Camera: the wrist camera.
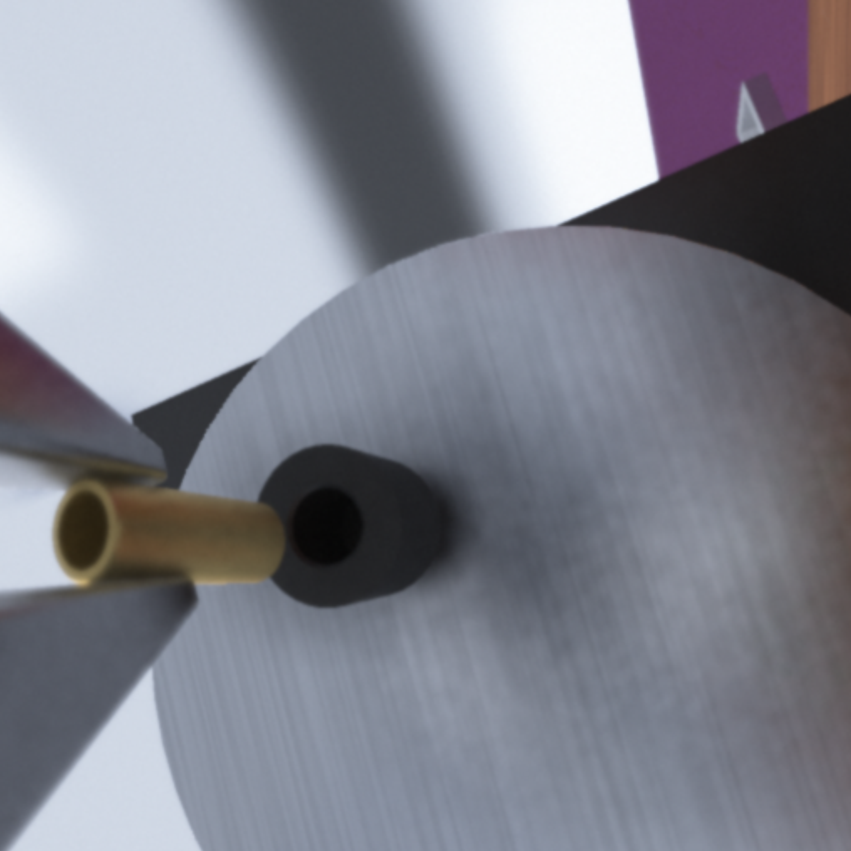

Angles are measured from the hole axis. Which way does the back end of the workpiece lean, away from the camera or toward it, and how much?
Away from the camera, 10 degrees.
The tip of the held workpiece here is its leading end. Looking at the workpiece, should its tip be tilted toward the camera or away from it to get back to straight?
away
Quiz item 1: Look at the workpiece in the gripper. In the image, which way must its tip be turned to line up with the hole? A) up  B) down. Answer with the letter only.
A
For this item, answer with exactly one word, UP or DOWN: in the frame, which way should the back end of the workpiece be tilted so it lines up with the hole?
DOWN
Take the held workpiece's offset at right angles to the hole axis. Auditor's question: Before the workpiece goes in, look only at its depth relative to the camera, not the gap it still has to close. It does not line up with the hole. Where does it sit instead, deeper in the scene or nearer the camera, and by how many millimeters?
Deeper in the scene, 4.4 mm
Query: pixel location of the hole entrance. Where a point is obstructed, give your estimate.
(324, 526)
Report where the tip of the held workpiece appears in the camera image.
(252, 542)
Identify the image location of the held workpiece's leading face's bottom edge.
(251, 583)
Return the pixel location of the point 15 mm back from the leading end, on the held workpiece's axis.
(120, 533)
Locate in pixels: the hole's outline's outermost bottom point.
(324, 565)
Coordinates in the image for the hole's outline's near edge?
(360, 526)
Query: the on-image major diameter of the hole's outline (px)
78 px
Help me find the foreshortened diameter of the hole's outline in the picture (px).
70 px
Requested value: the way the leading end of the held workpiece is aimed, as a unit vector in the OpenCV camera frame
[0.48, 0.06, 0.87]
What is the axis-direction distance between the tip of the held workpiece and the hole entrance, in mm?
6.8 mm
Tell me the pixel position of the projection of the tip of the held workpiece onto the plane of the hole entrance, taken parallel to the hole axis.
(288, 541)
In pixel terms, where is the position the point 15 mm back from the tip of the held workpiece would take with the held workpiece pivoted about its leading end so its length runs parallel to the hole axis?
(143, 544)
